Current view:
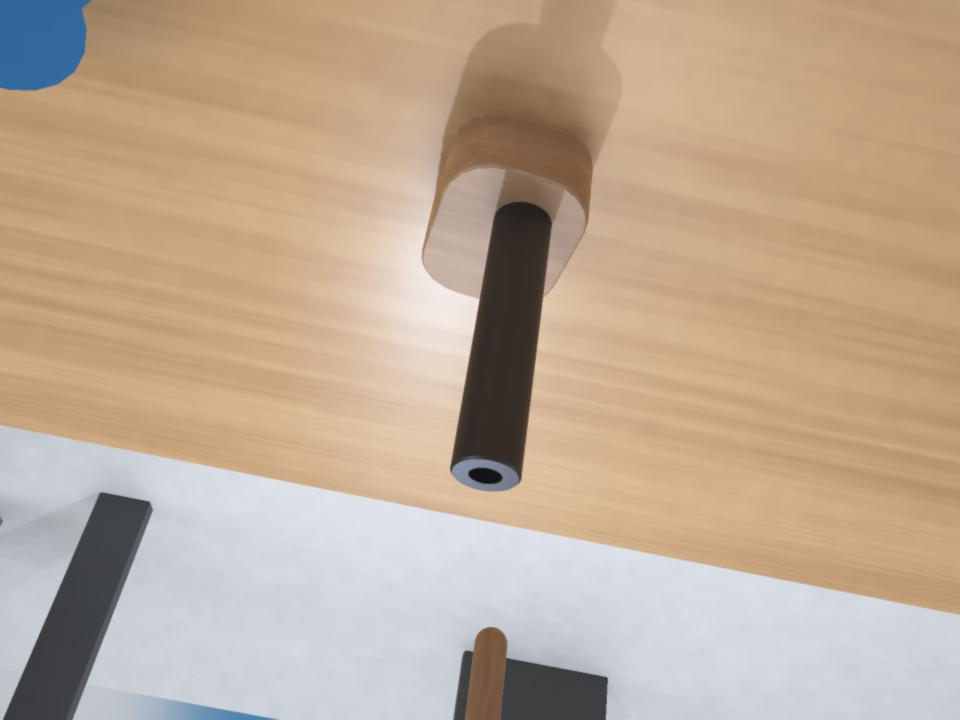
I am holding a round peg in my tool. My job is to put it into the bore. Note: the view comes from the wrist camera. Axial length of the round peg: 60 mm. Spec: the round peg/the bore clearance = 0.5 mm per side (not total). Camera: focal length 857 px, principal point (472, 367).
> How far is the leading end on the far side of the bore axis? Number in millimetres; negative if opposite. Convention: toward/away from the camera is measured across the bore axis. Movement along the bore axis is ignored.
-3
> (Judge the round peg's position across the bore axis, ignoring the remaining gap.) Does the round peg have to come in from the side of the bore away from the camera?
No
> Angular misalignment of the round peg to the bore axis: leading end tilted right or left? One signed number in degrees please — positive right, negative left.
-1
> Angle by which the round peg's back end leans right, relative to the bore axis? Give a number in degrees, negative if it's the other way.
+1
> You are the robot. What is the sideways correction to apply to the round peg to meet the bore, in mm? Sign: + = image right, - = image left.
-4 mm
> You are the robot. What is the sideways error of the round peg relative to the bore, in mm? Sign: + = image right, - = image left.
+4 mm
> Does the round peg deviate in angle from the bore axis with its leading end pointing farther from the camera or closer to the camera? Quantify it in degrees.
6 degrees farther
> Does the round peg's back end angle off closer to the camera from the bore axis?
Yes
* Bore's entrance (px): (485, 476)
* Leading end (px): (492, 628)
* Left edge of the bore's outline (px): (468, 473)
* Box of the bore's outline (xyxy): [468, 467, 502, 484]
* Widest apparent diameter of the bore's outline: 35 px
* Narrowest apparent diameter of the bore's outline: 16 px
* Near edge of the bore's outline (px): (486, 467)
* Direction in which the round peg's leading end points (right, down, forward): [0.12, -0.75, 0.65]
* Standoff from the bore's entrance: 25 mm
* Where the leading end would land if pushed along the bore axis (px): (512, 471)
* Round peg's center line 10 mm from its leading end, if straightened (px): (483, 703)
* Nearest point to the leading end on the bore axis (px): (462, 630)
